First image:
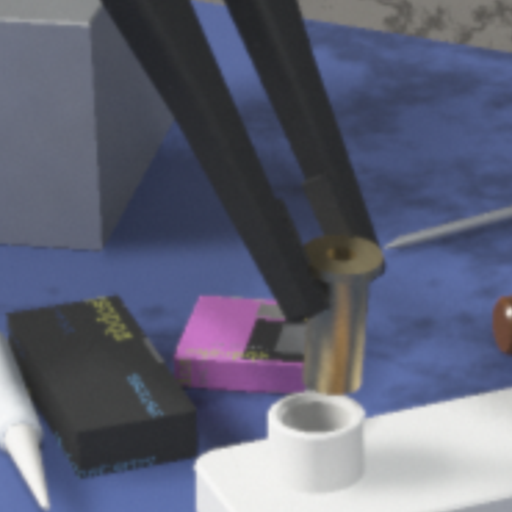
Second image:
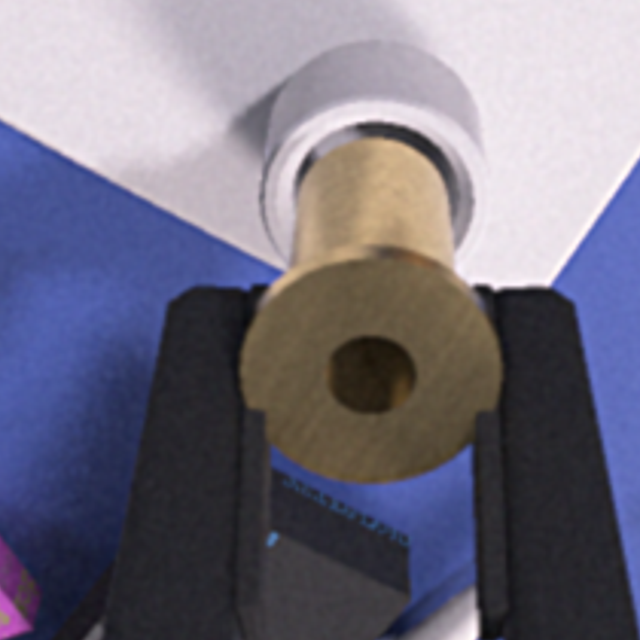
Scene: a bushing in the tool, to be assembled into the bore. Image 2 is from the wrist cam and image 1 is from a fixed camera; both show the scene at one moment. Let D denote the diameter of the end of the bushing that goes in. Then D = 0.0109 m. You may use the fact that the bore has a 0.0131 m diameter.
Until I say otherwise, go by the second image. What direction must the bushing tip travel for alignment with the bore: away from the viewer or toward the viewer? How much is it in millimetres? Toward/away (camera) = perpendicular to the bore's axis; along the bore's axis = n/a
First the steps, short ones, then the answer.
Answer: The second image: leading end at [372, 209], bore at [375, 203]
The first image: leading end at [331, 380], bore at [316, 413]
Let g be the gap along the axis, d the offset away from the second image's camera, and s the offset to the right in the second image
s ≈ -0.2 mm
In the second image it looks 0.5 mm out along the axis: 0.44 g + 0.9 d = 0.5
In the first image it looks 6.0 mm out along the axis: 0.88 g + 0.29 d - 0.38 s = 6.0
Solving: g = 7.8 mm, d = -3.3 mm
So: away, 3.3 mm
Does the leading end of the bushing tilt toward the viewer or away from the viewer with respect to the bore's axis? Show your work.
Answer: Leading end at [372, 209]
20 mm back along its center line: [371, 330]
If it were straight, that would be at [372, 354]
The difference has a component of 24.0 px toward the viewer
At about 14.02 px/mm, that's 24.0 / 14.02 = 1.7 mm
Its rear end leans asin(1.7 / 20) = 5° that way, so its leading end points away from the viewer
So: away
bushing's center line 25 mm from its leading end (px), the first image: [341, 259]
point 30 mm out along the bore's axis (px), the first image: [316, 266]
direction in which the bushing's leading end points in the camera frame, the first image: [-0.05, 0.78, 0.62]
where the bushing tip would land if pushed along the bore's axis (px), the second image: [373, 164]
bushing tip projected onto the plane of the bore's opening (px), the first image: [331, 418]
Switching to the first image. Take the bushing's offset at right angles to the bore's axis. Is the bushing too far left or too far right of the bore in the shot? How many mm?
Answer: Right, 2.8 mm
